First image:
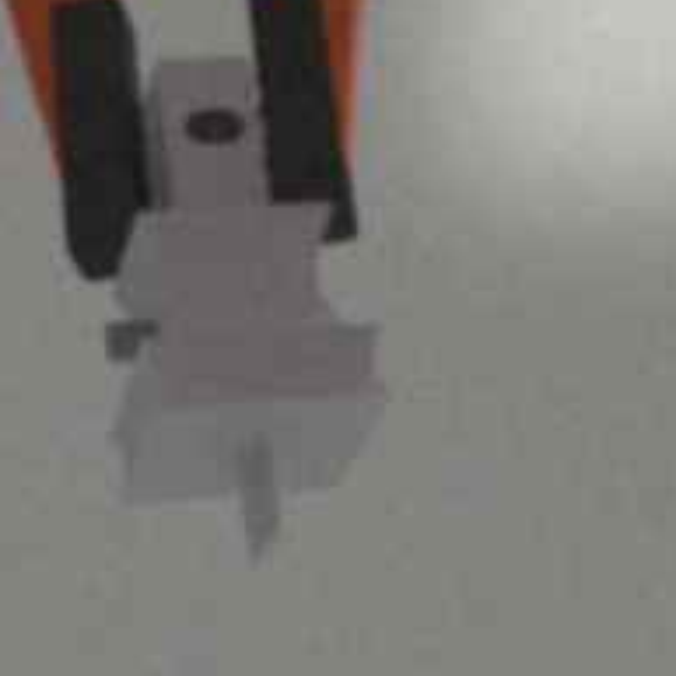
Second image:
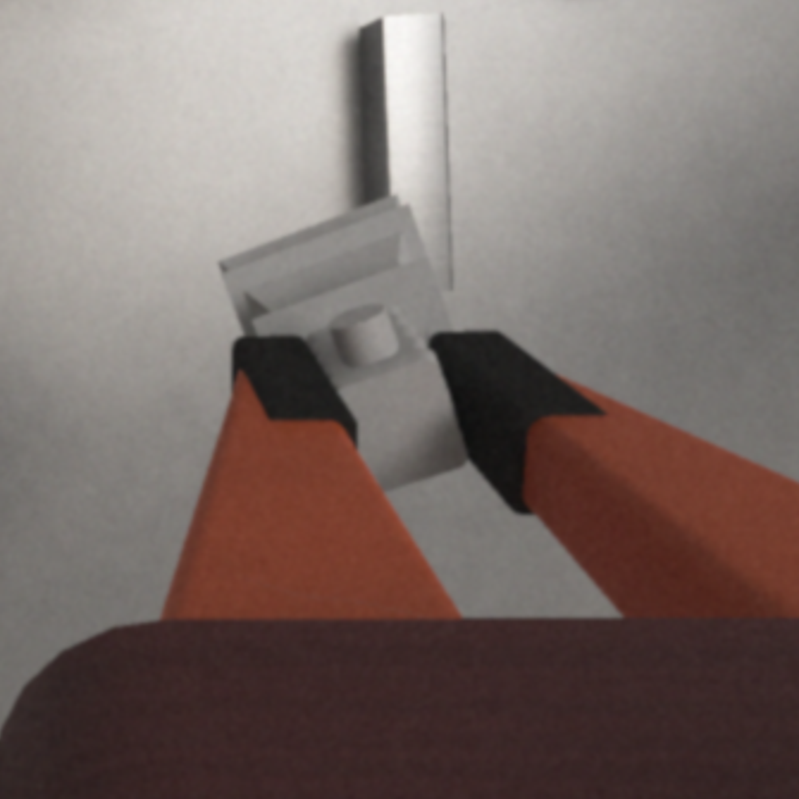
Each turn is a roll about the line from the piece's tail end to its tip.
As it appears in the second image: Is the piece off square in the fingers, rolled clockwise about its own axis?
no
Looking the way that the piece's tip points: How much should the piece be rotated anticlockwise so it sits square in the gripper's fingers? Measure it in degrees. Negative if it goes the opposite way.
-20
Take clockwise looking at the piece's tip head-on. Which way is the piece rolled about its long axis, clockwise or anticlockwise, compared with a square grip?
clockwise
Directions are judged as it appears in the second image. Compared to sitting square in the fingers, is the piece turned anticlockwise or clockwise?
anticlockwise
